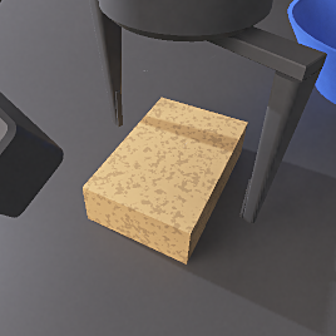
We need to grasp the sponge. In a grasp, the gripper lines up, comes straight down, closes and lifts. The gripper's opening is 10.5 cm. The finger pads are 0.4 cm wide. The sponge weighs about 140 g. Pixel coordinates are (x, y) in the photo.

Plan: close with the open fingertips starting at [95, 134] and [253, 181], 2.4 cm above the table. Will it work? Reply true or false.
true
